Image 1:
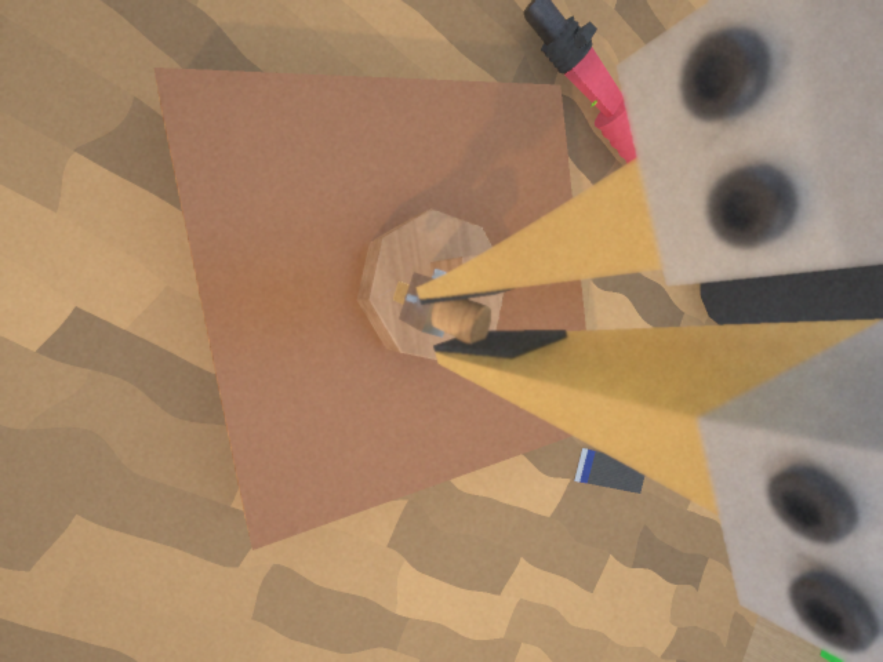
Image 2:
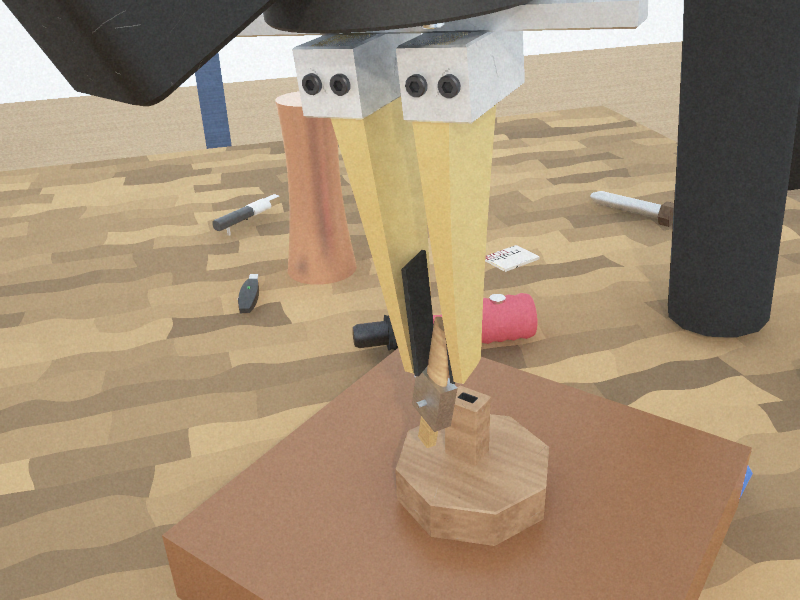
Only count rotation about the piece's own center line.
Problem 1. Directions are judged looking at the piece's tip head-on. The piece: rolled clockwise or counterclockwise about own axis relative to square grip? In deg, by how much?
Counterclockwise, 32°

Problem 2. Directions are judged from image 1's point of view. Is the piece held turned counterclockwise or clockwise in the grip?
Clockwise
